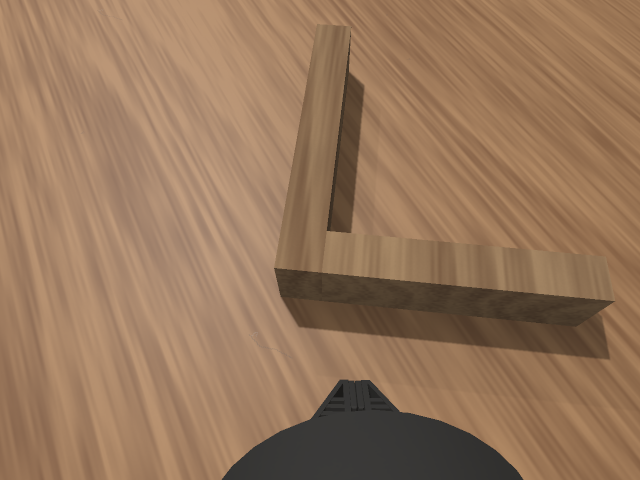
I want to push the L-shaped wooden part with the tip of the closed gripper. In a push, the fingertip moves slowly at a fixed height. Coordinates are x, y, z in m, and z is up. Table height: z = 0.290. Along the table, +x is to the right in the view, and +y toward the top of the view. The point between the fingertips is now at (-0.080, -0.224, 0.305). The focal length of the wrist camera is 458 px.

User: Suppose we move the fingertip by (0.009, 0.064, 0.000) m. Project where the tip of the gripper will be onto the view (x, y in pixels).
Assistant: (369, 242)

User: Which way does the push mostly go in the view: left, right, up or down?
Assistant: up

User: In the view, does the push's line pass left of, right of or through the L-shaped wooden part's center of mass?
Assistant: Through it

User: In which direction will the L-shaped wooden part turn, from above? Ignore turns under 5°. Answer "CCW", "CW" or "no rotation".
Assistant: no rotation

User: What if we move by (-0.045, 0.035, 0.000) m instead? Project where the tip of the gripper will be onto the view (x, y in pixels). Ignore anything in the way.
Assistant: (234, 307)
